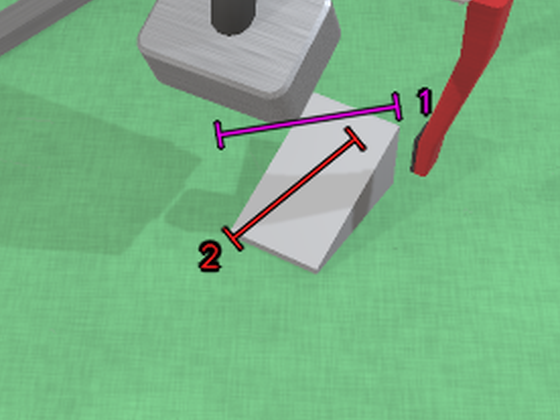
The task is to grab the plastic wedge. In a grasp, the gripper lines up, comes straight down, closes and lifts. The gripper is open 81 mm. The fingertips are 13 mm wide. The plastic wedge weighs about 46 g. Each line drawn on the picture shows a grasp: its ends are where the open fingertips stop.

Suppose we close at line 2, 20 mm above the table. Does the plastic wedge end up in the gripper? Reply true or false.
false
